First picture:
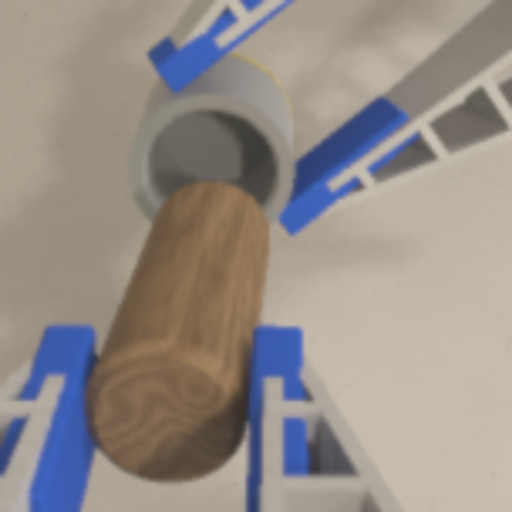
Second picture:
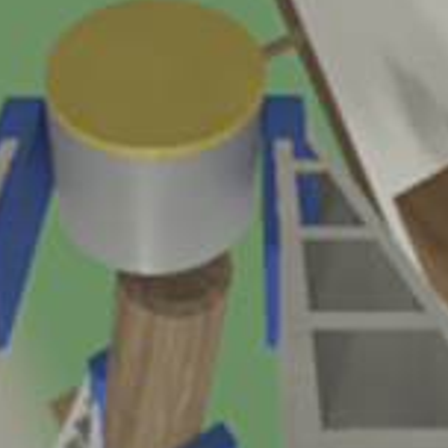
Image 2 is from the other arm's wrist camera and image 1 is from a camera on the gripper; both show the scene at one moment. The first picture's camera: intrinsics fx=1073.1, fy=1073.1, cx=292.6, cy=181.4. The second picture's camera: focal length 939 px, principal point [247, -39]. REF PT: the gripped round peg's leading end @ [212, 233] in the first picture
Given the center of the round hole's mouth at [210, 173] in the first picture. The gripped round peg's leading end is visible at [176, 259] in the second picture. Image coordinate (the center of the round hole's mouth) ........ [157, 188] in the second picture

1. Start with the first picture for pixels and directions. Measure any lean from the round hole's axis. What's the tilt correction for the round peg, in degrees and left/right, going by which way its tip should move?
2.8° left
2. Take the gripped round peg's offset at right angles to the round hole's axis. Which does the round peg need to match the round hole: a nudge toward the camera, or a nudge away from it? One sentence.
It needs a nudge toward the camera.
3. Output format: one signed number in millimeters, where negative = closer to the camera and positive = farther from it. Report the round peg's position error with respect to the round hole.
3.2
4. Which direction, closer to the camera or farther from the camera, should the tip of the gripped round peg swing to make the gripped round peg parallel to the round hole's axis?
Closer
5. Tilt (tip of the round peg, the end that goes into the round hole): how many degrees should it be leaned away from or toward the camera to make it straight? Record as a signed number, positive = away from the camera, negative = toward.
-4.0°
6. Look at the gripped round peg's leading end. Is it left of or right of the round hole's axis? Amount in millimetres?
2.0 mm right
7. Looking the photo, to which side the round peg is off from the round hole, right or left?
Right
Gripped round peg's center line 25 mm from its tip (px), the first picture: [198, 285]
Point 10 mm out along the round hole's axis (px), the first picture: [208, 191]
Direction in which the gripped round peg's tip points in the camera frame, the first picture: [0.03, -0.33, 0.94]
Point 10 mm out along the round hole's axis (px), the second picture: [157, 223]
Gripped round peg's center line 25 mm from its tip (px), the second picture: [166, 331]
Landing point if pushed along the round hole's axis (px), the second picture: [177, 185]
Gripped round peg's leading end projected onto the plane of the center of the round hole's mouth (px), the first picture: [218, 187]
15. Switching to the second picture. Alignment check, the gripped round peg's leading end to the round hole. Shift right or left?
Left
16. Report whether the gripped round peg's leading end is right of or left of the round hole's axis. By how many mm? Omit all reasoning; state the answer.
3.7 mm right
